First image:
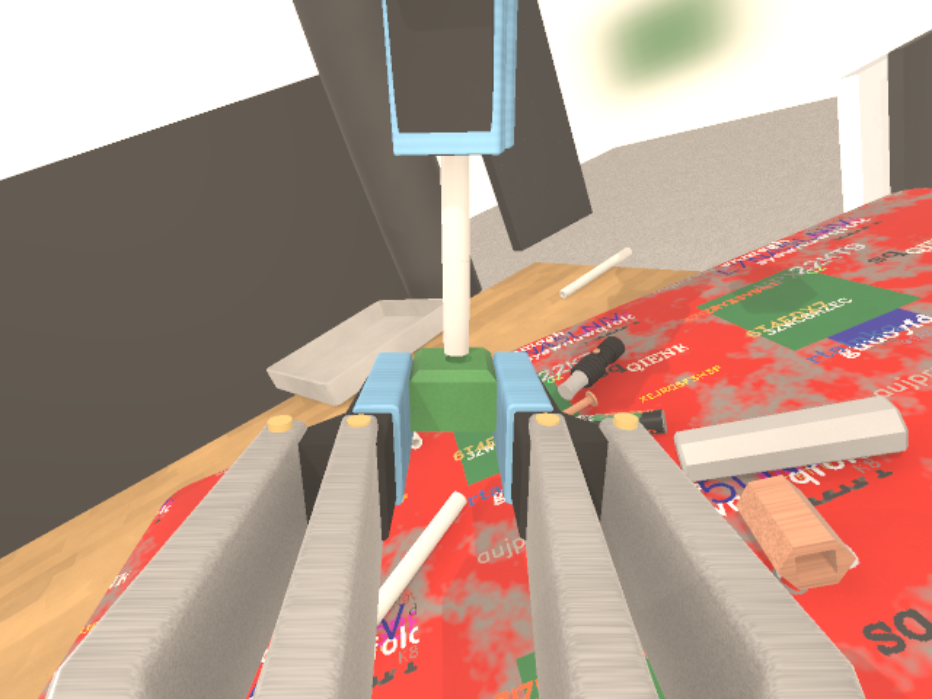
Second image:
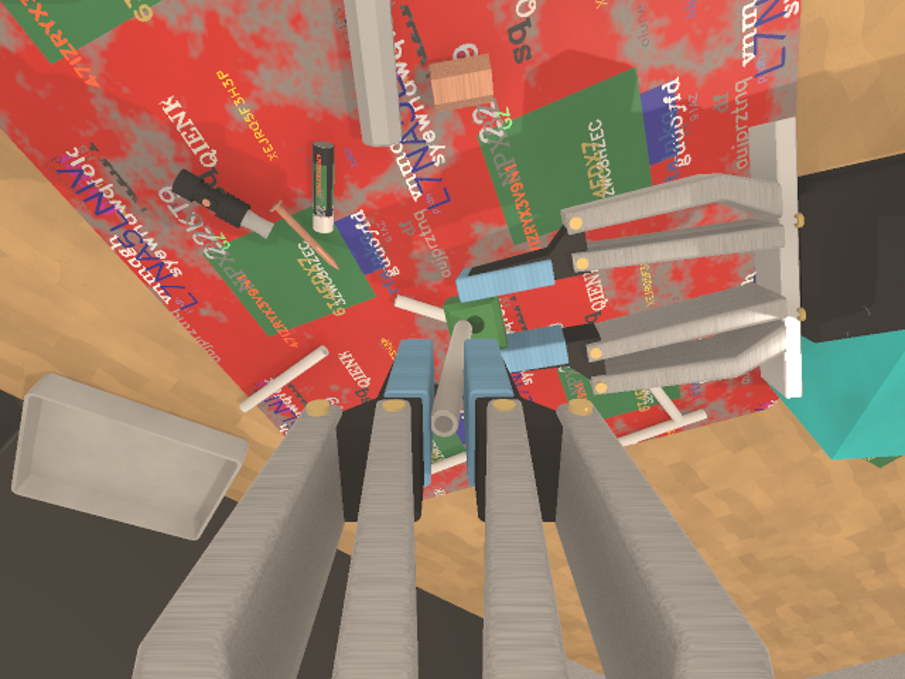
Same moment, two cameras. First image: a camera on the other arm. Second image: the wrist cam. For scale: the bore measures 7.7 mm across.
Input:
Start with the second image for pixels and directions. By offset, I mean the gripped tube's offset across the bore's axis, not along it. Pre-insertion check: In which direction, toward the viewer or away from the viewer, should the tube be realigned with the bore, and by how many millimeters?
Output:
Toward the viewer, 2.8 mm

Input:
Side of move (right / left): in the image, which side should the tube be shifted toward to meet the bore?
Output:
Right

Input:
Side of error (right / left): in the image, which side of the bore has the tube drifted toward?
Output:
Left

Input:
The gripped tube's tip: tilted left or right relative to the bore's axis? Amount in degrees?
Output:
Left, 1 deg
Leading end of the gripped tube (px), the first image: [456, 351]
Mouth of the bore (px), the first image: [458, 358]
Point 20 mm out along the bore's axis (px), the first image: [458, 288]
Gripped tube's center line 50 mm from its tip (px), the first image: [455, 166]
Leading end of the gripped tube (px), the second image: [463, 328]
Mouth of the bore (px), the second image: [475, 324]
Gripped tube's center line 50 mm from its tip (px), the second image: [453, 375]
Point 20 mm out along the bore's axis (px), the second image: [471, 340]
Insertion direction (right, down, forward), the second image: [0.12, -0.32, 0.94]
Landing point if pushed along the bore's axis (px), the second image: [463, 328]
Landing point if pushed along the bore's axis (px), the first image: [456, 352]

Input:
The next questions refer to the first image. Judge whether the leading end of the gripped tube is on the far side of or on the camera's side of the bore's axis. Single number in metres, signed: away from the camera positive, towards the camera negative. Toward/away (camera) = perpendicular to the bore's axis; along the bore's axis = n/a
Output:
0.0051
